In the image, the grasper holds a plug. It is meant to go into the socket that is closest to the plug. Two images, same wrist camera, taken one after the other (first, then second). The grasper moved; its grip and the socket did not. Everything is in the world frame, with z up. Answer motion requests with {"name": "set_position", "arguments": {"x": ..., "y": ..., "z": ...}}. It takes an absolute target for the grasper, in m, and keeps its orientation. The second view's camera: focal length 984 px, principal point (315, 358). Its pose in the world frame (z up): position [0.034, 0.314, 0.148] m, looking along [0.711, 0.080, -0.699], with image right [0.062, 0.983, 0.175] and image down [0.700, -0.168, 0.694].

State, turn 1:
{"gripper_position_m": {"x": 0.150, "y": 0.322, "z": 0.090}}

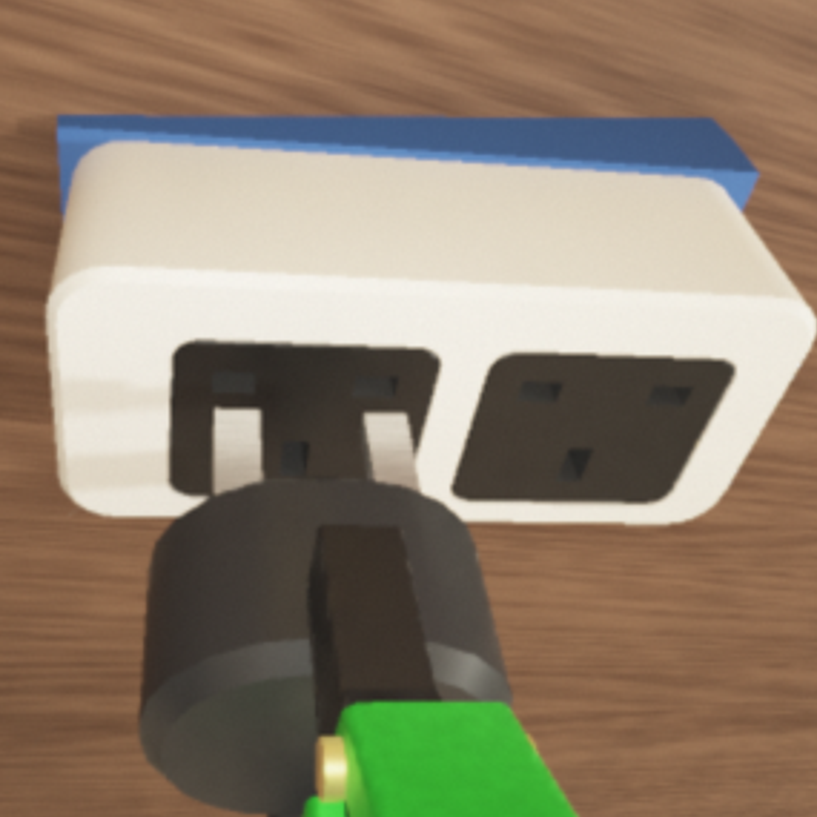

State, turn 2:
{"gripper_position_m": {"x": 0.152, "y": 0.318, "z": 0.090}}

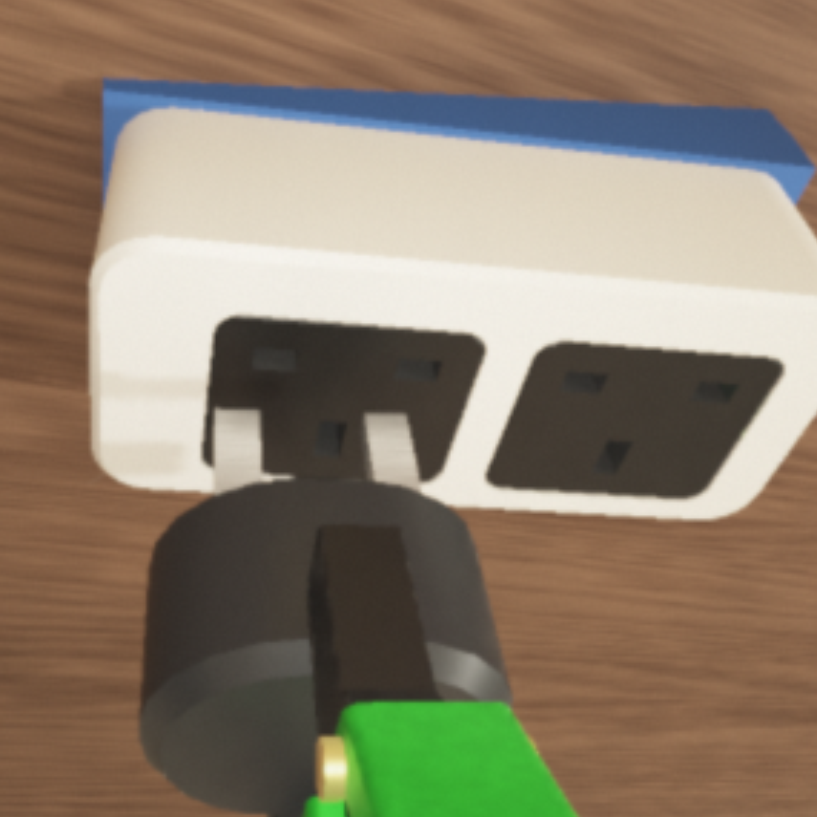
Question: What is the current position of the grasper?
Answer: {"x": 0.152, "y": 0.318, "z": 0.090}
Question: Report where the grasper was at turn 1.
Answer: {"x": 0.150, "y": 0.322, "z": 0.090}
